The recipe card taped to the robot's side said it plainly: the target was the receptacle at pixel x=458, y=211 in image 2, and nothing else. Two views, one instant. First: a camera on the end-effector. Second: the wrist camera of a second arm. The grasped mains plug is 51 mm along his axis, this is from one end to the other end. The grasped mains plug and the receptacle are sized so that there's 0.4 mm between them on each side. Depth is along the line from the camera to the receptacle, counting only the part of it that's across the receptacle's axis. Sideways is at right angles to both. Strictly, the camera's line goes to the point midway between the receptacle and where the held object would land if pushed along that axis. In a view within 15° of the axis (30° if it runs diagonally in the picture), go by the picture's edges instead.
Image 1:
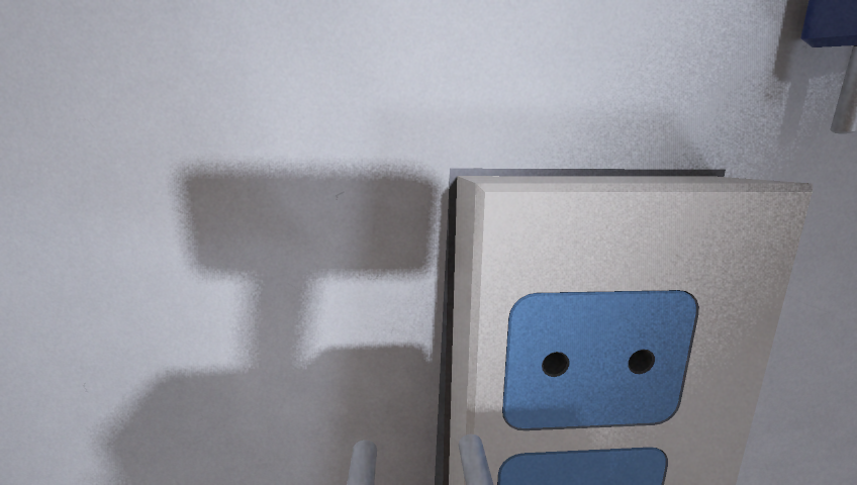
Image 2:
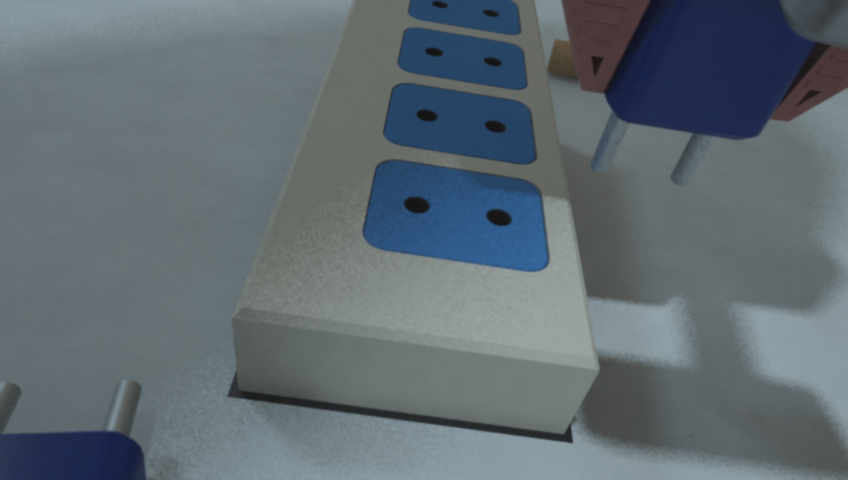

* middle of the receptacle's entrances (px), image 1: (598, 363)
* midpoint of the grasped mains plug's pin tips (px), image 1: (417, 445)
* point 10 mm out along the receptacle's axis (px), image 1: (626, 392)
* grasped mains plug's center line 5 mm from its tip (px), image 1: (418, 467)
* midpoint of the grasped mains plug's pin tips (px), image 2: (638, 175)
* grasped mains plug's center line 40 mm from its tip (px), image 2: (721, 4)
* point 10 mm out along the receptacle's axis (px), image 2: (466, 176)
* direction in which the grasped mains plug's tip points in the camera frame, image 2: [-0.16, 0.73, 0.67]
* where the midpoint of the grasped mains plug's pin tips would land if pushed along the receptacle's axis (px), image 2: (620, 214)
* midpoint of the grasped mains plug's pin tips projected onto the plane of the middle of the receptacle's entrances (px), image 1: (415, 402)
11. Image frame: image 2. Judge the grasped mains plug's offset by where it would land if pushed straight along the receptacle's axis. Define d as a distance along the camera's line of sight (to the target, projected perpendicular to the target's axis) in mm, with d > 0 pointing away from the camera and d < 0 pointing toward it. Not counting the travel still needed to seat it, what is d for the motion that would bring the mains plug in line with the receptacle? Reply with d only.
-18.9
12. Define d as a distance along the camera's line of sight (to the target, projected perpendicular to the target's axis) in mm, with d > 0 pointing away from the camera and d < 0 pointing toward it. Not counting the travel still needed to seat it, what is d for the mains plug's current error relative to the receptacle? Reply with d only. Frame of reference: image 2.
18.9
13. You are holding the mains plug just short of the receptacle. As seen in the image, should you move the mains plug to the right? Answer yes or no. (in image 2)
No
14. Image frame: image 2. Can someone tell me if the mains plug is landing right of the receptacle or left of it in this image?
It's landing right of it.
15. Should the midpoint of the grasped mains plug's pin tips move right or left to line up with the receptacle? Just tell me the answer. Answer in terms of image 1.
right
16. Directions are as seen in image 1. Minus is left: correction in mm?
39.0 mm
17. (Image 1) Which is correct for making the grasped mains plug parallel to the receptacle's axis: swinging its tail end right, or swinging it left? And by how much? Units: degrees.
0°
